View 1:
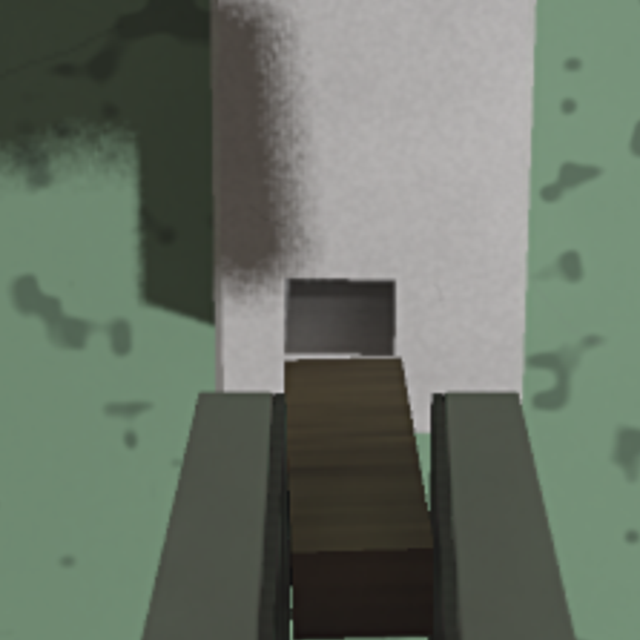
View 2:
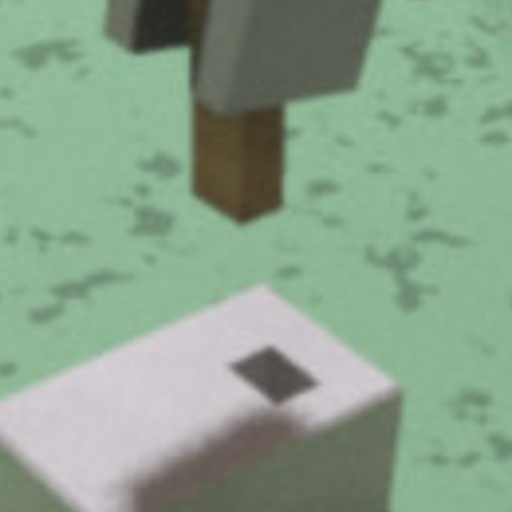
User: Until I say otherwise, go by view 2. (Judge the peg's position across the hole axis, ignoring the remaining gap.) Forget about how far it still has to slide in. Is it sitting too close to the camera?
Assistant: Yes
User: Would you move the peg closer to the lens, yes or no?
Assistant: No
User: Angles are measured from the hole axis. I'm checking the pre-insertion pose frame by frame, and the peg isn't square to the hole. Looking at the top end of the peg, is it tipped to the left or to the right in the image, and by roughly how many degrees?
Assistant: To the left, about 2.3°
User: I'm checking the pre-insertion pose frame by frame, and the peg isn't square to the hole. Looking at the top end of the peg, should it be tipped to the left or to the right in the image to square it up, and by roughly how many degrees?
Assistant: To the right, about 2.3°
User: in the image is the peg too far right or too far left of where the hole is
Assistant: too far left
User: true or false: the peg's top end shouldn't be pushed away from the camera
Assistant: true
